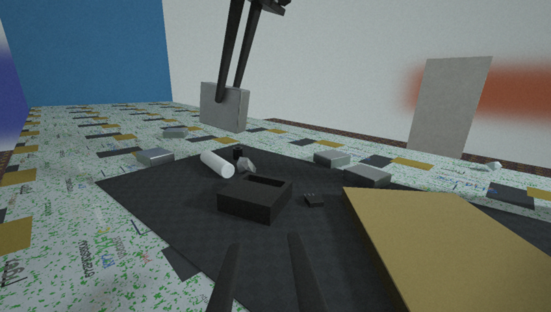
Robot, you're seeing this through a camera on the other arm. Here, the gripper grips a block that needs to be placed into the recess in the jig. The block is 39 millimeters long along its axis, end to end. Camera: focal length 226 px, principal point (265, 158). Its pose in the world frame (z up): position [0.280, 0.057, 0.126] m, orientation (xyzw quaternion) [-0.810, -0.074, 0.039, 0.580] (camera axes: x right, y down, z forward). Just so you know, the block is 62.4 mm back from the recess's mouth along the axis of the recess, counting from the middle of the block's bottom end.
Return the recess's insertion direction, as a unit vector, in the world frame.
[0.00, 0.00, -1.00]
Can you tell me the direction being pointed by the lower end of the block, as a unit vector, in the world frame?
[-0.14, 0.04, -0.99]
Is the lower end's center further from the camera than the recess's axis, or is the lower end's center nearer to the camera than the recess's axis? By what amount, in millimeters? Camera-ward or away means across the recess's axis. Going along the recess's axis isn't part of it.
Can't tell exactly from this view: probably between 11.0 mm nearer and 0.0 mm. A closer look or another angle would help.
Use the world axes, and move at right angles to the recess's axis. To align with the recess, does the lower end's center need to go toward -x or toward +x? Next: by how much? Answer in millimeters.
+x, 39.9 mm
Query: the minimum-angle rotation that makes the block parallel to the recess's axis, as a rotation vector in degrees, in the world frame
[-2, -8, 0]
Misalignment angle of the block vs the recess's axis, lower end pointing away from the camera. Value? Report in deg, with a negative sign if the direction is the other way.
4
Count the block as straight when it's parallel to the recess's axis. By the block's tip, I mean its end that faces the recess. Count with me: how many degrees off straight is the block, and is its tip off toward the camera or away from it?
4 degrees, away from the camera.
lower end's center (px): (221, 126)
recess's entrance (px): (263, 180)
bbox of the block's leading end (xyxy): [199, 120, 245, 133]
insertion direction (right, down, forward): [-0.02, 0.95, 0.32]
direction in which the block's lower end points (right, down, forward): [-0.15, 0.91, 0.38]
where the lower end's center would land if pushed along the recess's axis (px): (224, 184)
